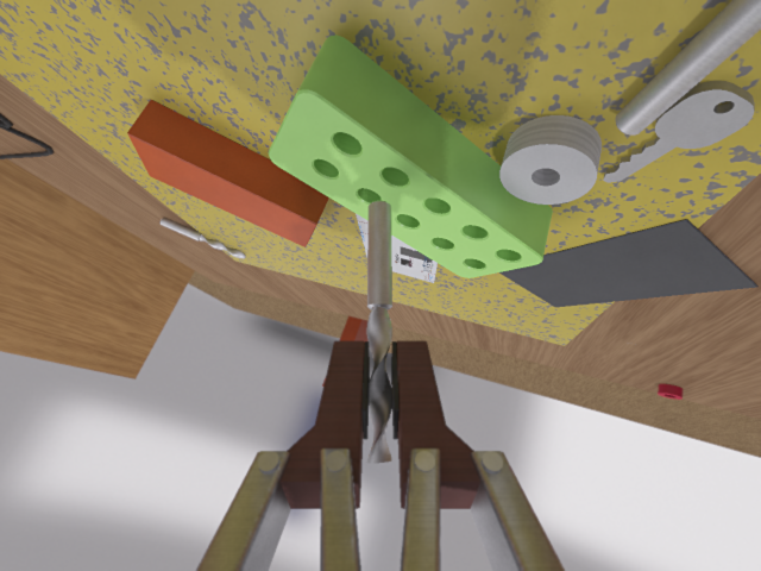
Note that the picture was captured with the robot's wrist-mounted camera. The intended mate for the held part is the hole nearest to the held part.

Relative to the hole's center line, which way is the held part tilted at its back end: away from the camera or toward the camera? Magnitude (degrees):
away, 1 degree

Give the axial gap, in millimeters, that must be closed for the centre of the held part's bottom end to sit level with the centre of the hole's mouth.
11.9 mm

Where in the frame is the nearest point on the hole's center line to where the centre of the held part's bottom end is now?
[384, 204]

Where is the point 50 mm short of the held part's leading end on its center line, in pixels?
[379, 344]

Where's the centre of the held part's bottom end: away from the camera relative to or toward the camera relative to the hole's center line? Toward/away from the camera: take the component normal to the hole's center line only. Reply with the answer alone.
away

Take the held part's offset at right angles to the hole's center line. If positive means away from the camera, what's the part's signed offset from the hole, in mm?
+1.3 mm

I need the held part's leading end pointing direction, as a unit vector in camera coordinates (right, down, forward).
[0.00, -0.97, 0.26]

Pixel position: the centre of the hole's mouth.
[394, 178]

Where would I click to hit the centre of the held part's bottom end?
[379, 205]

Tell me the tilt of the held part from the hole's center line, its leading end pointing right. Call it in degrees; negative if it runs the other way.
-19

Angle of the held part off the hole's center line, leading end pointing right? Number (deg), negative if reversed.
-19

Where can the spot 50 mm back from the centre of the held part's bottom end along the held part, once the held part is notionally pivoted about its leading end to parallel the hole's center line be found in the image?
[329, 334]

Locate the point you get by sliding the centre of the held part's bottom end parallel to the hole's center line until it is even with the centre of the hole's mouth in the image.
[390, 178]

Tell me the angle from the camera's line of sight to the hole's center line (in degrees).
55 degrees

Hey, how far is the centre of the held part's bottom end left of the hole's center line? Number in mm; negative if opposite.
1.5
